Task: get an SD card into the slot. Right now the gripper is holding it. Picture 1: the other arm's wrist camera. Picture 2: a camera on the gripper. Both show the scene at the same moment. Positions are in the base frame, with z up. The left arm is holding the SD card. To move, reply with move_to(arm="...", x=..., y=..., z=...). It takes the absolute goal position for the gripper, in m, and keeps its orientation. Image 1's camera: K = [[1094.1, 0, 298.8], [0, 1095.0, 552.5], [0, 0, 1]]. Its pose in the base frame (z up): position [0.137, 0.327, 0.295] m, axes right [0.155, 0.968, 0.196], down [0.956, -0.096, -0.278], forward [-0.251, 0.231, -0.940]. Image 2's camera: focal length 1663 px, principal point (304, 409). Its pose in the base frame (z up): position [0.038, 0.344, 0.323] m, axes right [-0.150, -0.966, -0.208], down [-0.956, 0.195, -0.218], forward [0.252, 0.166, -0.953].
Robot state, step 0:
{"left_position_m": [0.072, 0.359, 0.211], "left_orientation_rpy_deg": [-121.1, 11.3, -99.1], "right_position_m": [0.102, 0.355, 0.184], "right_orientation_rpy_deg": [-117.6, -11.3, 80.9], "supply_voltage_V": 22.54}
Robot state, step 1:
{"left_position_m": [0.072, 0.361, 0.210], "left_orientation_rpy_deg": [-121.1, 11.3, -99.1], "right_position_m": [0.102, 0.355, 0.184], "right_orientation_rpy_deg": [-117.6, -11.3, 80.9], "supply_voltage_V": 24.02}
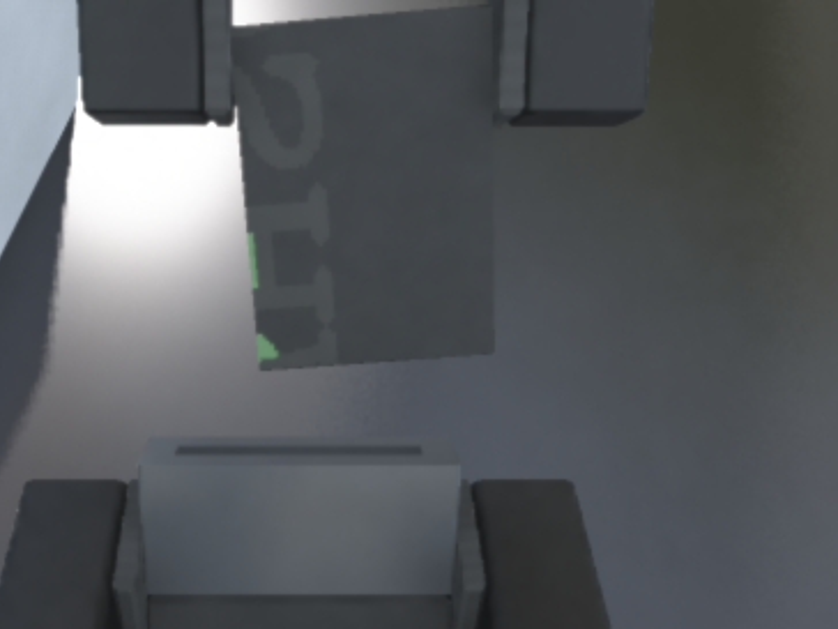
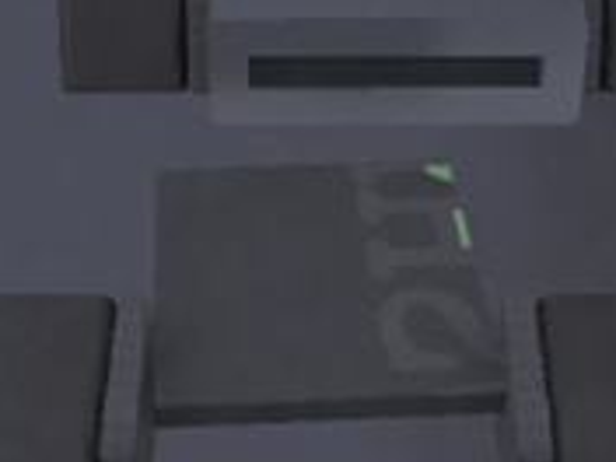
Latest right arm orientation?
[-117.6, -11.3, 80.9]

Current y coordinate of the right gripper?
0.355

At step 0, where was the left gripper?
[0.072, 0.359, 0.211]

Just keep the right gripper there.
move_to(arm="right", x=0.102, y=0.355, z=0.184)
